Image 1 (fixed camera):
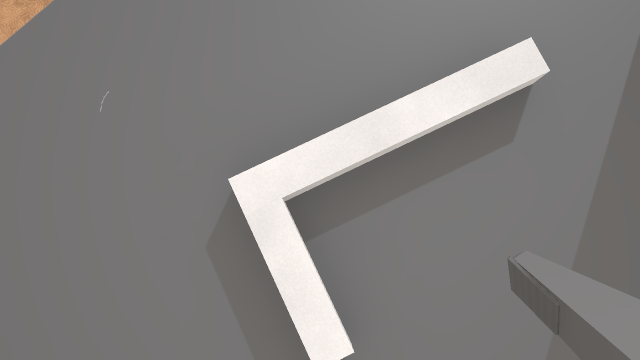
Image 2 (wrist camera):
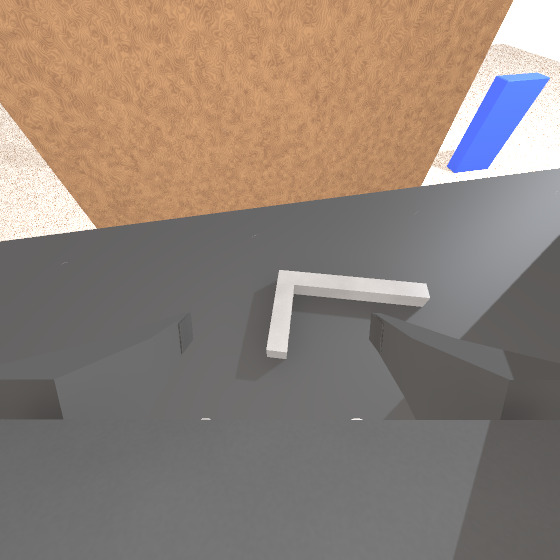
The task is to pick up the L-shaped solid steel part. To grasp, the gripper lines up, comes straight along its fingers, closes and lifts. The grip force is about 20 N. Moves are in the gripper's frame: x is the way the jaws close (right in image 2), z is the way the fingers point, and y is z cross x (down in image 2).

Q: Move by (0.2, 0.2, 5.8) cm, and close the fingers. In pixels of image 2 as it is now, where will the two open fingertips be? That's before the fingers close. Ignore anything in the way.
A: (219, 299) and (348, 299)

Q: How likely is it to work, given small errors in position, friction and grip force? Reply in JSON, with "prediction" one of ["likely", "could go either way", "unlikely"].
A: {"prediction": "likely"}
